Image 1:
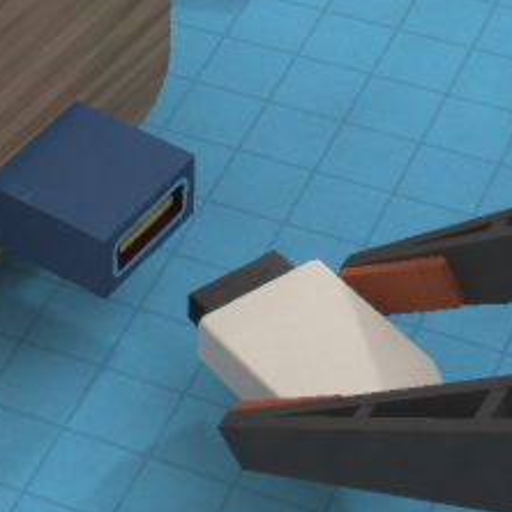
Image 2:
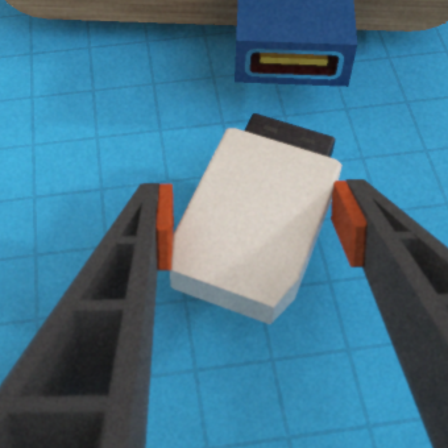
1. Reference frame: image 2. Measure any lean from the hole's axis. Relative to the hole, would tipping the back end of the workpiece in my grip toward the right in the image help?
Yes
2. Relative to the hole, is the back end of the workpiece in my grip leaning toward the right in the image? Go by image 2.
No
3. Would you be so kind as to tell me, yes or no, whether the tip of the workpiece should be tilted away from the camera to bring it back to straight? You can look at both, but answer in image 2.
No
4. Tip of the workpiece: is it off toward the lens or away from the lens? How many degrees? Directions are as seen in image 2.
Away from the lens, 2°
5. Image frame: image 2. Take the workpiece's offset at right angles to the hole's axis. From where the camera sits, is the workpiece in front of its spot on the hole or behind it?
behind
